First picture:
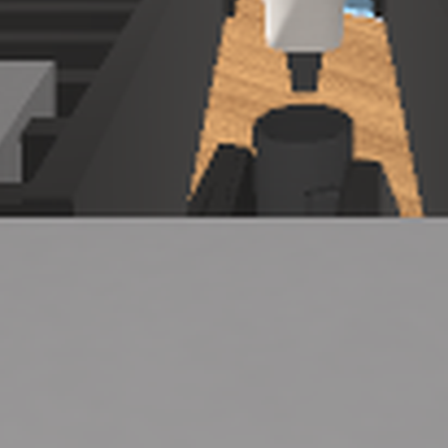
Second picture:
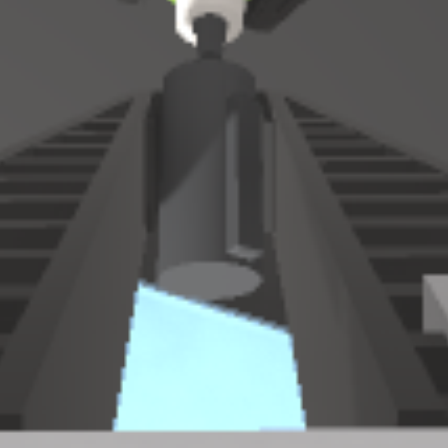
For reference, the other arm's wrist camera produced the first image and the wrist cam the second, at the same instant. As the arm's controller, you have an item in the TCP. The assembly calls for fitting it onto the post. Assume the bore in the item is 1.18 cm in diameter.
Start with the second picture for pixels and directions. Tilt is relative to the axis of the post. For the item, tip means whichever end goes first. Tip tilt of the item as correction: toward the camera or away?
As correction, the tip should be tilted 7° away from the camera.
